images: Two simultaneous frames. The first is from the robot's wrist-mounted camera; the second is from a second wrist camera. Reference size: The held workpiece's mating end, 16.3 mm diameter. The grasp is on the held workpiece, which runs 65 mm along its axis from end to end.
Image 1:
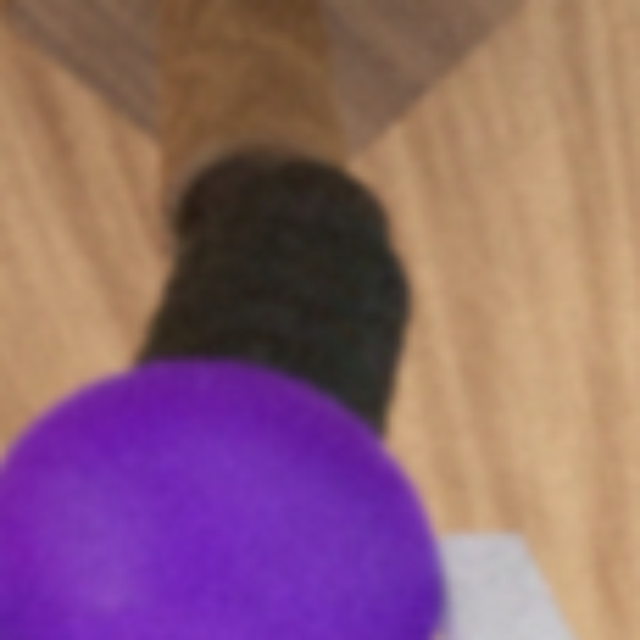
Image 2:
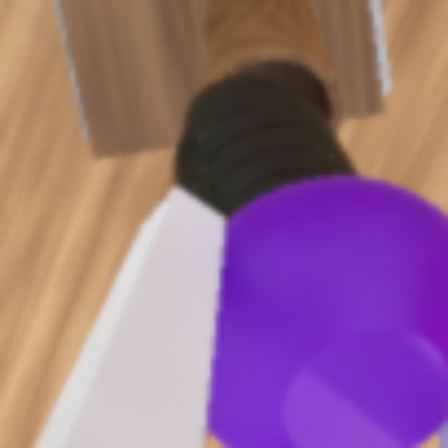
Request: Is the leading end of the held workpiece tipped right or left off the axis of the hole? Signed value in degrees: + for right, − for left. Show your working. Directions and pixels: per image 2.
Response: Leading end at (237, 123)
50 mm back along its center line: (329, 318)
If it were straight, that would be at (253, 272)
The difference has a component of 69.0 px right
At about 9.01 px/mm, that's 69.0 / 9.01 = 7.7 mm
Its back end leans asin(7.7 / 50) = 9° that way, so its leading end points left
Answer: -9
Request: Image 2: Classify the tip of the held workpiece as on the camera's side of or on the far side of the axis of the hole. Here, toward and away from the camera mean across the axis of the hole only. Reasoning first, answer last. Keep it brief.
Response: Image 2: leading end at (237, 123), hole at (276, 113)
Image 1: leading end at (311, 229), hole at (257, 225)
Let g be the gap along the axis, d the offset away from image 2's camera, and s the offset to the right in image 2
s ≈ -5.8 mm
In image 2 it looks 0.5 mm out along the axis: 0.32 g + 0.94 d + 0.04 s = 0.5
In image 1 it looks 0.8 mm out along the axis: 0.52 g - 0.64 d + 0.57 s = 0.8
Solving: g = 6.2 mm, d = -1.3 mm
Answer: camera's side
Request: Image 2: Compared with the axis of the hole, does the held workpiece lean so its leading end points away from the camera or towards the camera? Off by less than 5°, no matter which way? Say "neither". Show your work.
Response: If it were straight, the held workpiece would be seen about 19° from end-on
It's seen about 29° from end-on
Its back end leans 29 - 19 = 10° away from the camera, so its leading end points towards the camera
Answer: towards
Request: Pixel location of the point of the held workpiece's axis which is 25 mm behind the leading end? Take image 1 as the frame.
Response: (267, 376)
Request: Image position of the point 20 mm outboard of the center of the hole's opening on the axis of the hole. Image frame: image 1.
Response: (265, 337)
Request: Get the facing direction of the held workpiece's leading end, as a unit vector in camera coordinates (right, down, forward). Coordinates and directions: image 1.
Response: [0.15, -0.59, 0.80]
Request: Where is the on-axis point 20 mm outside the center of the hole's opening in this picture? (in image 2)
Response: (285, 160)
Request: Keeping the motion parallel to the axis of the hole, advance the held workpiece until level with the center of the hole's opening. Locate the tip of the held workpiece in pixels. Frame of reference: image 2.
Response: (236, 109)
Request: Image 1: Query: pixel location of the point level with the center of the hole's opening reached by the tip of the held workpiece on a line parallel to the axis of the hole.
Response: (307, 197)
